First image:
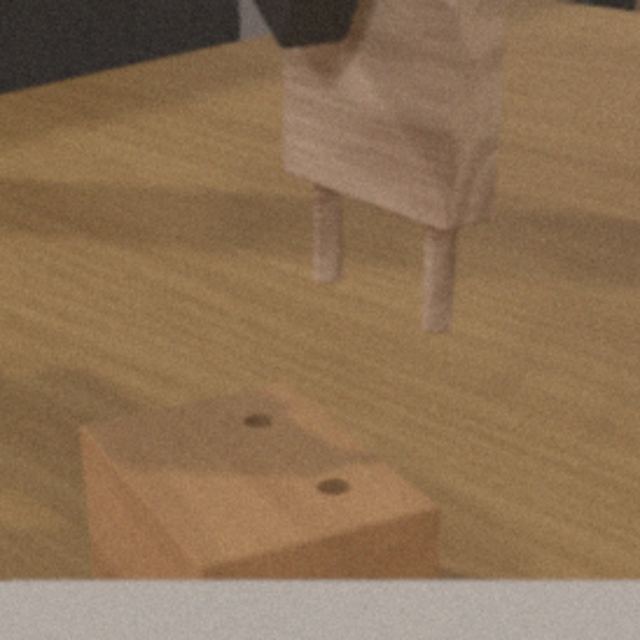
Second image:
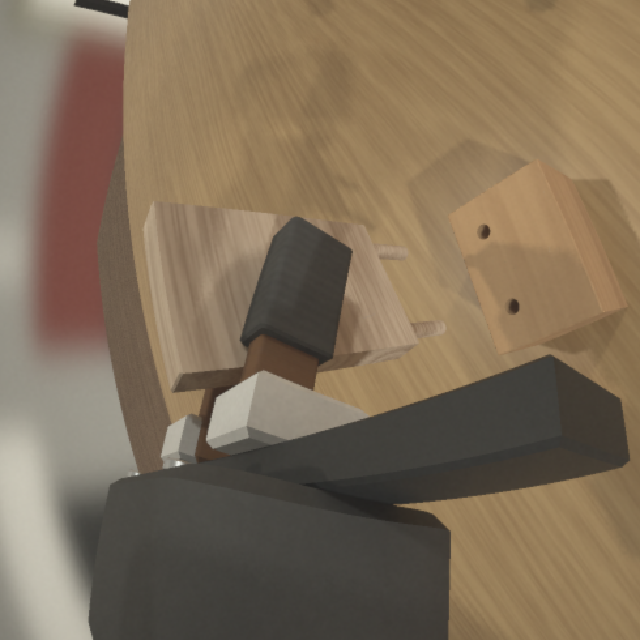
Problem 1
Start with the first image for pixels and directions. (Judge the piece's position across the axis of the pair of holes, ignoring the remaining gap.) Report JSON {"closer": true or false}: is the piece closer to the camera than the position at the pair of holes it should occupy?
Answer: {"closer": false}
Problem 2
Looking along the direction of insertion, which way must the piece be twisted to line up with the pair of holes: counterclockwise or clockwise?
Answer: clockwise
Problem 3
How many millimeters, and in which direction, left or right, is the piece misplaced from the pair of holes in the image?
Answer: 12.2 mm, right
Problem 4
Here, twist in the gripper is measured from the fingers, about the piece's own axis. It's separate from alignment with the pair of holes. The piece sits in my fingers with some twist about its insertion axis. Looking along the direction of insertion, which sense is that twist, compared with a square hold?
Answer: Counterclockwise
